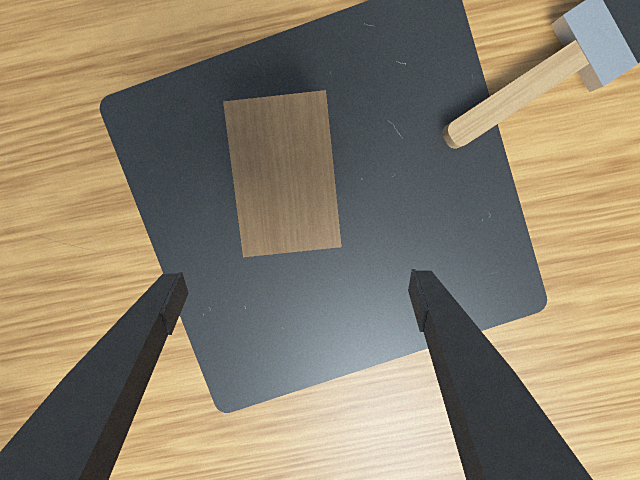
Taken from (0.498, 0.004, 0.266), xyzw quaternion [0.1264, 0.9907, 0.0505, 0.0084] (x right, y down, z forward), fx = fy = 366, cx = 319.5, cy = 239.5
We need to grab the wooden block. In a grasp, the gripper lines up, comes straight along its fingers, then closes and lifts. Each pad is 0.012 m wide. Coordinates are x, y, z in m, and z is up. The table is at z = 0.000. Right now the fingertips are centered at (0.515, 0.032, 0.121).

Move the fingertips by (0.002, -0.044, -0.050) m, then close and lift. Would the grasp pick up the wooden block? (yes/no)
no
